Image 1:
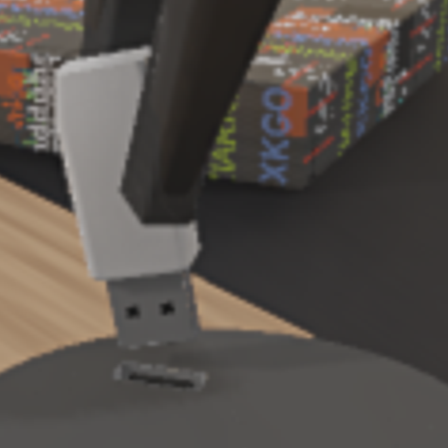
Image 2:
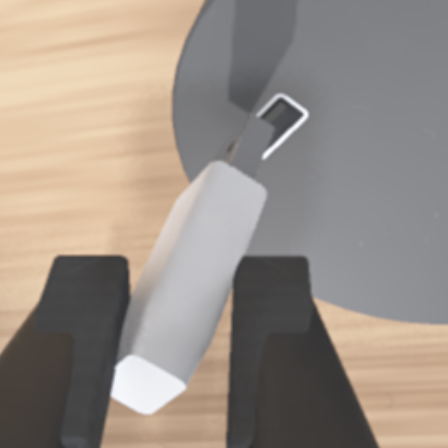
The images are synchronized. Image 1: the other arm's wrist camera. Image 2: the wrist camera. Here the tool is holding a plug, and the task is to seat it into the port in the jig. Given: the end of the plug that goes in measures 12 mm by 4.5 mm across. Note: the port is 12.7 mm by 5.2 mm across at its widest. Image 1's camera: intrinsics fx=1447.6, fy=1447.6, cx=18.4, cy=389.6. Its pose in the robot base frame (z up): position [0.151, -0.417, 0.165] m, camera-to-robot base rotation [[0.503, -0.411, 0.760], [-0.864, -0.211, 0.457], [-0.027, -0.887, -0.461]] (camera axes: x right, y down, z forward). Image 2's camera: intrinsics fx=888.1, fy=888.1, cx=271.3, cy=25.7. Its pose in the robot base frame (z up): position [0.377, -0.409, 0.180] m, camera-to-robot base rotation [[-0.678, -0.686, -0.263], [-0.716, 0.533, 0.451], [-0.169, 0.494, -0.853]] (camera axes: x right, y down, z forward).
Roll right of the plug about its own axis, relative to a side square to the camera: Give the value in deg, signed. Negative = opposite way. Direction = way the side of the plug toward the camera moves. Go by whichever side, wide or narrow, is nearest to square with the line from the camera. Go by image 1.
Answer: -15
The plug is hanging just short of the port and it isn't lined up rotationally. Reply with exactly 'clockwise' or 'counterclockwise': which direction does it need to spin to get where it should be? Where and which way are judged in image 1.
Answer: clockwise
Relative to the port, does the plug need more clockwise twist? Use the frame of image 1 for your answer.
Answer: Yes.
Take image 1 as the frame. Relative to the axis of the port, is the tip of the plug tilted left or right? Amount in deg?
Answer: 12 degrees right
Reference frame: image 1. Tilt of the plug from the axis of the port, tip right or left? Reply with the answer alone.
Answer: right
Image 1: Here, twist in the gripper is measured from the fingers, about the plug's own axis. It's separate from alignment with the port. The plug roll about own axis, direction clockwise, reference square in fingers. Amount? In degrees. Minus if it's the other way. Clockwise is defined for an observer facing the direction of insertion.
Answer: 29
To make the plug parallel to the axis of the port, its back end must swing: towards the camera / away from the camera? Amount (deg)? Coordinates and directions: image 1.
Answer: 3 degrees towards
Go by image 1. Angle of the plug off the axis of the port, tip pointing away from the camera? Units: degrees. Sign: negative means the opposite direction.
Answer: -3
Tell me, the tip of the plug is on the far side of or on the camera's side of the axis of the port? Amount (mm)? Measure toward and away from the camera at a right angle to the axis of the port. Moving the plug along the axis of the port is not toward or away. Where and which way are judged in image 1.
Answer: 3.2 mm to the far side
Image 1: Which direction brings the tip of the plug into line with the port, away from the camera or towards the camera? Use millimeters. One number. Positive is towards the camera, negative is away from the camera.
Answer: 3.2
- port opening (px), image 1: [159, 376]
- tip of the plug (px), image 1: [160, 339]
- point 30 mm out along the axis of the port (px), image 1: [163, 186]
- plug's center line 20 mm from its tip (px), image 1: [134, 214]
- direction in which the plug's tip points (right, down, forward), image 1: [0.22, 0.89, 0.39]
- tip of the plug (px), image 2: [246, 138]
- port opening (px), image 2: [269, 127]
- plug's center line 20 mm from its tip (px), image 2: [202, 238]
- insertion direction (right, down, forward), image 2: [0.17, -0.49, 0.85]
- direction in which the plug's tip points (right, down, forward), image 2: [0.28, -0.62, 0.73]
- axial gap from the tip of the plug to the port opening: 4.7 mm
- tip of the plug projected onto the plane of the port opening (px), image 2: [251, 120]
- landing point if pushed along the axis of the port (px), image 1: [159, 367]
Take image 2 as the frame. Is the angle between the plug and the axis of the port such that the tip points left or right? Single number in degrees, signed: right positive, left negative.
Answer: 4
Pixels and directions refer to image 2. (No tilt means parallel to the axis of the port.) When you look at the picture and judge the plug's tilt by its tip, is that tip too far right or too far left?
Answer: The tip is too far right.
